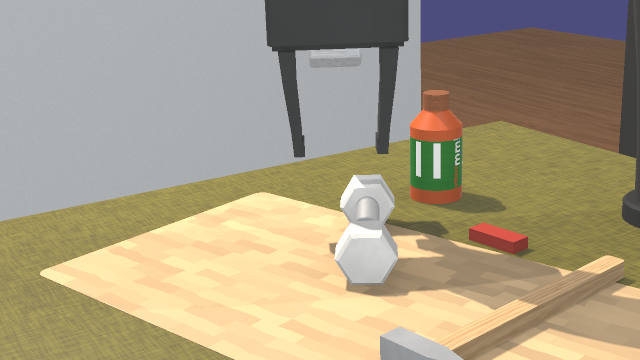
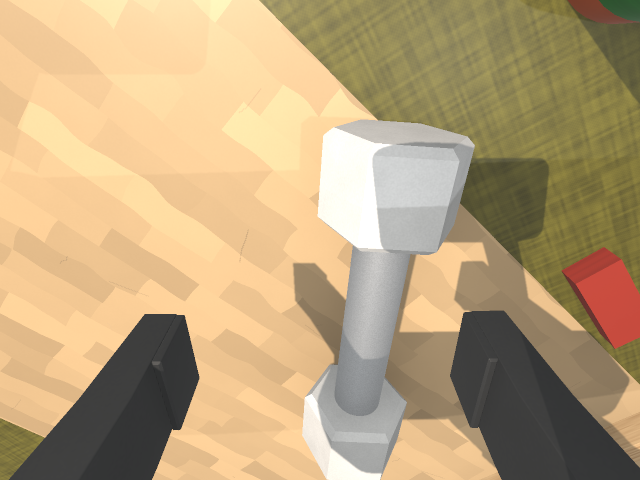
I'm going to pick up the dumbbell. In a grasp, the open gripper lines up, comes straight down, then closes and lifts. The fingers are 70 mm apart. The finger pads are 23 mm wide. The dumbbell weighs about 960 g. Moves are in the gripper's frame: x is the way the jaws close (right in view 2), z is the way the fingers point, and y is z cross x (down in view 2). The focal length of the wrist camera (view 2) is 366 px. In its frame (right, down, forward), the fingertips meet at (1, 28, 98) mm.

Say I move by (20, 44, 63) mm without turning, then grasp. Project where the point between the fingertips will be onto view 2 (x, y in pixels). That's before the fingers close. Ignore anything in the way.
(365, 319)

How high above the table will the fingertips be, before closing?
21 mm

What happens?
It's held firmly, and lifts cleanly.

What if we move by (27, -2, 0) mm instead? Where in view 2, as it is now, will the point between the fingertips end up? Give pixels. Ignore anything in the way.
(425, 340)

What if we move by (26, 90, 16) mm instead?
(387, 477)
